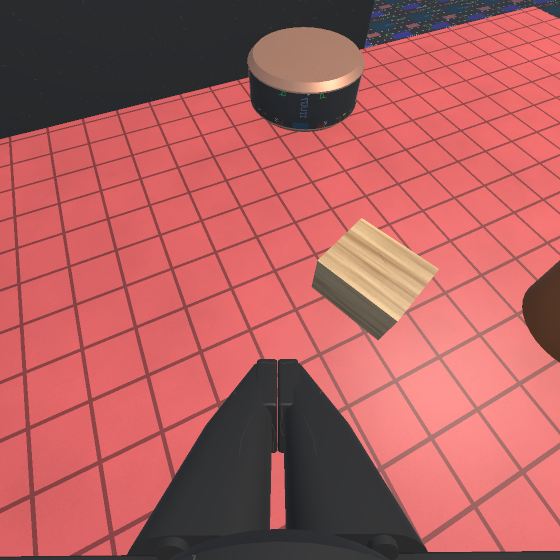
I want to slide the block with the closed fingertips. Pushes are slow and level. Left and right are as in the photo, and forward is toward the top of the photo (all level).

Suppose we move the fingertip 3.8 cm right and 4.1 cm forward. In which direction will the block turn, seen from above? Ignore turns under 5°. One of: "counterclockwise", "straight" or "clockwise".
straight
